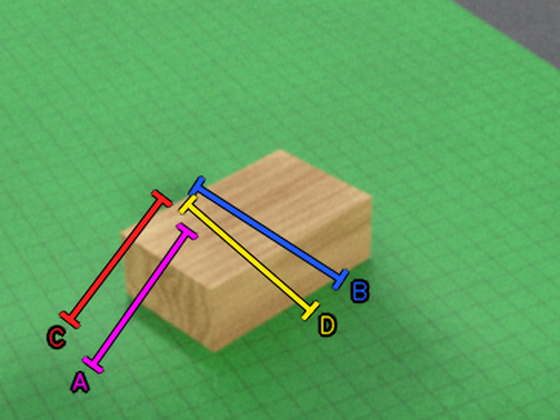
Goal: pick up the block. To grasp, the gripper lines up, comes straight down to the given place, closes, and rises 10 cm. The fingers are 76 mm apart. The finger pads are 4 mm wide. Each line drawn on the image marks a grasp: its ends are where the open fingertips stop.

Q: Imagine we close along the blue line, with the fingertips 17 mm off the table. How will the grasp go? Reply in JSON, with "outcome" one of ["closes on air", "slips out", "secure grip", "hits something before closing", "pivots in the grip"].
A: {"outcome": "secure grip"}
